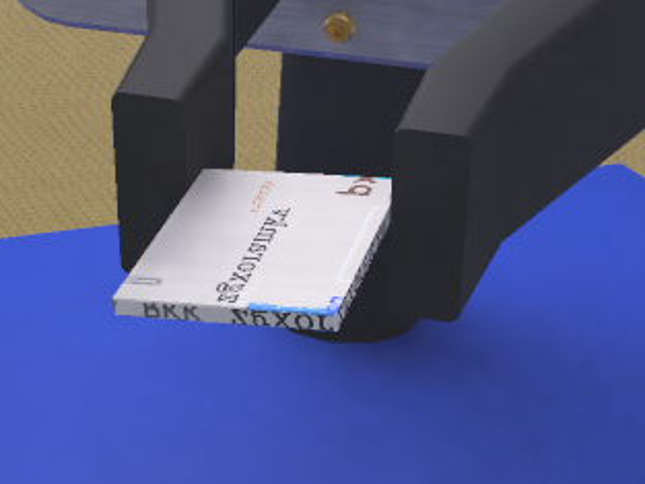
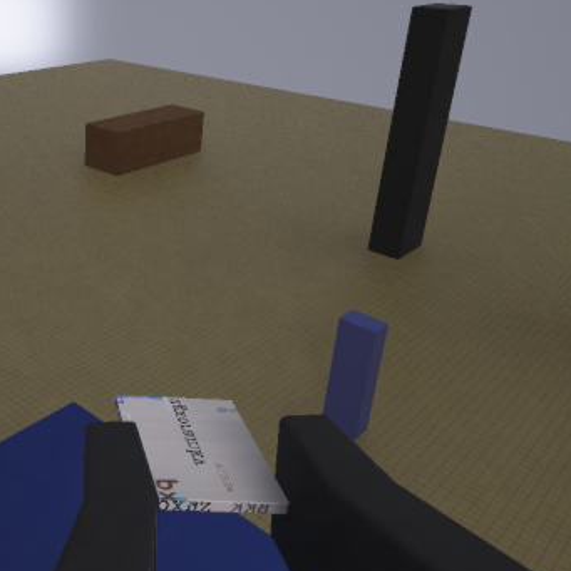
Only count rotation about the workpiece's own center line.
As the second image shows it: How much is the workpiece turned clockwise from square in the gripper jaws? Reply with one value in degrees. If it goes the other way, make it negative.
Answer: 5
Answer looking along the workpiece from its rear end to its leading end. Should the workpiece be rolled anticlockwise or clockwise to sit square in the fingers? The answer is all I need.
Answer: Anticlockwise
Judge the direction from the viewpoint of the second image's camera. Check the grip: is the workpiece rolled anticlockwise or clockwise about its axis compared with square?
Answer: Clockwise
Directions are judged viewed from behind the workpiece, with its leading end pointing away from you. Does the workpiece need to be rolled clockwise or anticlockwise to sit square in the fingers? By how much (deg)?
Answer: Anticlockwise, 5°
